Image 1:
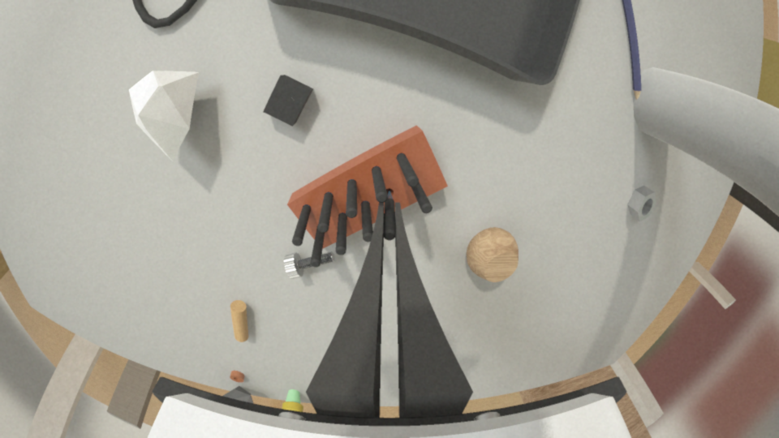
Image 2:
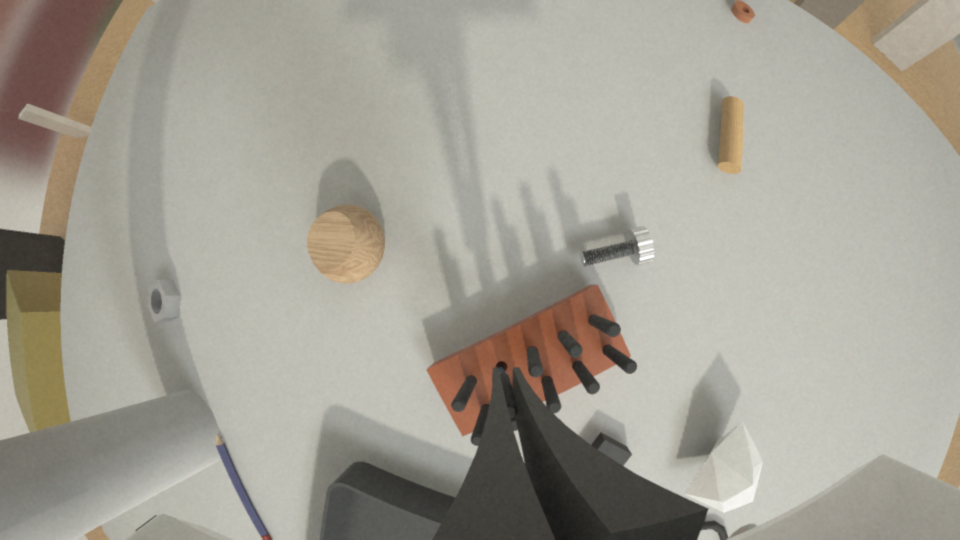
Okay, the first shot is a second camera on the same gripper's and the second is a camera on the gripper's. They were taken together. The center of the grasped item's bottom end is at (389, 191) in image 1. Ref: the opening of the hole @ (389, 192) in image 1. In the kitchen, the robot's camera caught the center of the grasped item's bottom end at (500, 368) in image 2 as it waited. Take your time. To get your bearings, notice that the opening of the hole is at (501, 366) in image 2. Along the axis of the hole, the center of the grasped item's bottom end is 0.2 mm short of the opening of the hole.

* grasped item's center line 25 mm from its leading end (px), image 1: (389, 209)
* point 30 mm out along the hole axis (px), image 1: (395, 216)
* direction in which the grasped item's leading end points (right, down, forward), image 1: [0.00, -0.46, 0.89]
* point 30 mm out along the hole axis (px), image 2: (497, 384)
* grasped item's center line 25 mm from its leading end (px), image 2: (504, 385)
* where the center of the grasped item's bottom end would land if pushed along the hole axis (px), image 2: (500, 367)
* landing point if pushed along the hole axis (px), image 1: (389, 191)

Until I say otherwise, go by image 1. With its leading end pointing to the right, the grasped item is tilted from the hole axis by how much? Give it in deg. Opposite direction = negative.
6

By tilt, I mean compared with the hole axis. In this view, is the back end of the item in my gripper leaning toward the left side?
Yes

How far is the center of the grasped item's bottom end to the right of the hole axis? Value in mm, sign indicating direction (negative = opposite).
0

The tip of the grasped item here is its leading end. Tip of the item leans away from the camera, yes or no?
Yes

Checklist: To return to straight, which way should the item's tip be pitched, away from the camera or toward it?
The tip should be pitched 5° toward the camera.

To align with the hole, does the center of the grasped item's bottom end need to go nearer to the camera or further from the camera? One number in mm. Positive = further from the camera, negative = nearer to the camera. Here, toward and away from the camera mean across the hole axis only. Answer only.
0
